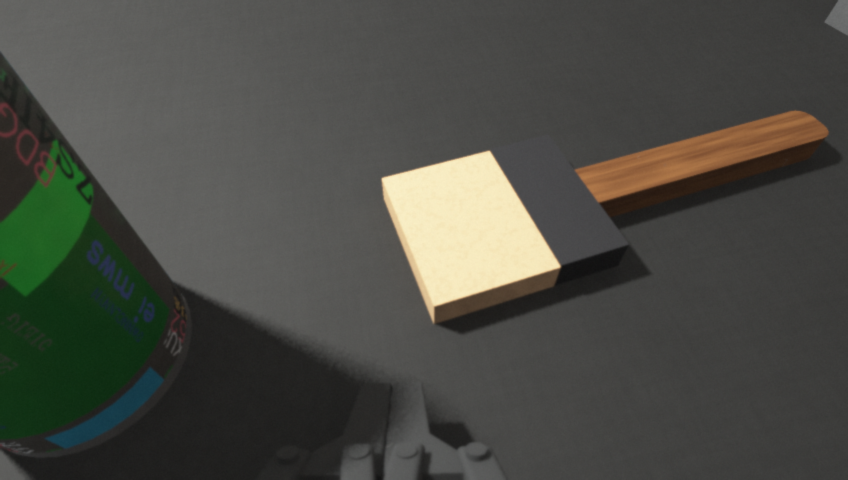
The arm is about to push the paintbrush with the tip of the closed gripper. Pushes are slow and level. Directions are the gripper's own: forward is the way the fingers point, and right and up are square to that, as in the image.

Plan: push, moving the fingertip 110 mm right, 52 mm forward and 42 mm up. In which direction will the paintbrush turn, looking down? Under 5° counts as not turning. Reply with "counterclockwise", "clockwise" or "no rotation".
no rotation
